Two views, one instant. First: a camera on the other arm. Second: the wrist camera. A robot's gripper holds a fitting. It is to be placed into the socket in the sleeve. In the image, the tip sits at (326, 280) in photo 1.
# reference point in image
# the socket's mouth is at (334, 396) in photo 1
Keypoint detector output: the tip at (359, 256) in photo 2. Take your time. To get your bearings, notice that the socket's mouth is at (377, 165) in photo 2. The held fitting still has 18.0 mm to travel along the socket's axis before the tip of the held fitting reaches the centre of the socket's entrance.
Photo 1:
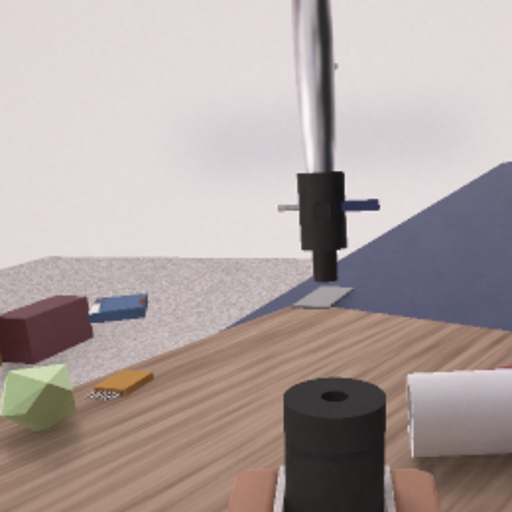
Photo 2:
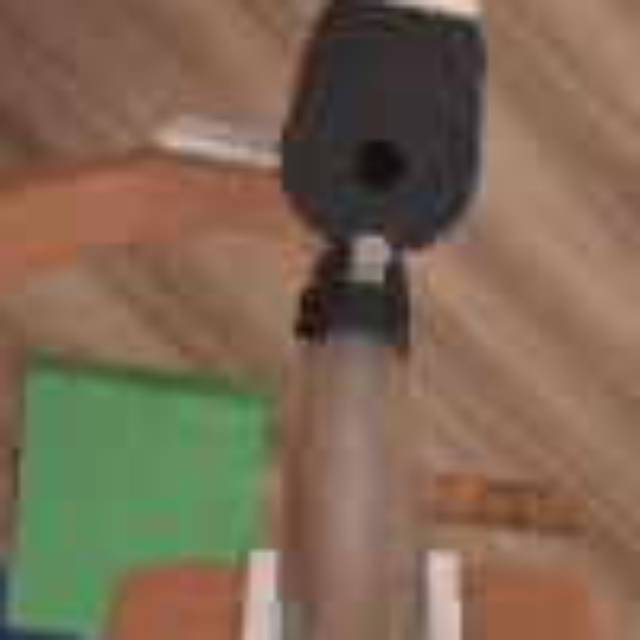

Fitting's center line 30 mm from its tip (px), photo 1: (314, 59)
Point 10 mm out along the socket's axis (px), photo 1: (334, 333)
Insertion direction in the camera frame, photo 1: [0.00, 0.96, 0.27]
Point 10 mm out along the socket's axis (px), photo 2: (367, 222)
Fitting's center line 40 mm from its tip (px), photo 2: (353, 580)
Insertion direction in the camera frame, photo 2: [0.07, -0.37, 0.93]
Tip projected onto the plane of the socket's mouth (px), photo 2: (377, 150)
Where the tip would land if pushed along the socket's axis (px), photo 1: (326, 396)
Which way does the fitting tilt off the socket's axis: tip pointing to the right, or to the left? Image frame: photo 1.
Right
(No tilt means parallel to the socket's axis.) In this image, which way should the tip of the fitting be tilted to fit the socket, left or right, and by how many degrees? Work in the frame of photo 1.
Left, 2.9 degrees
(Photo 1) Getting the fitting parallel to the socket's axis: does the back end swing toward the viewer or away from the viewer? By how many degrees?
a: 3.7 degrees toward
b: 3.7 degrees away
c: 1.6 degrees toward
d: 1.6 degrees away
a
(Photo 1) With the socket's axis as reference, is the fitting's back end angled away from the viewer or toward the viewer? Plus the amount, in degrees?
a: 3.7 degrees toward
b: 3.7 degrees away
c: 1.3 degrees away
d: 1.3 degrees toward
b
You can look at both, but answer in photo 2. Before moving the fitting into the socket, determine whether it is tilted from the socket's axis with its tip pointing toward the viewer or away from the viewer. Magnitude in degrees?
Away, 2.9 degrees
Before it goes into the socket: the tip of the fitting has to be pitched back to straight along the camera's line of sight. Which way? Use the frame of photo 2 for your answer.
Toward the lens
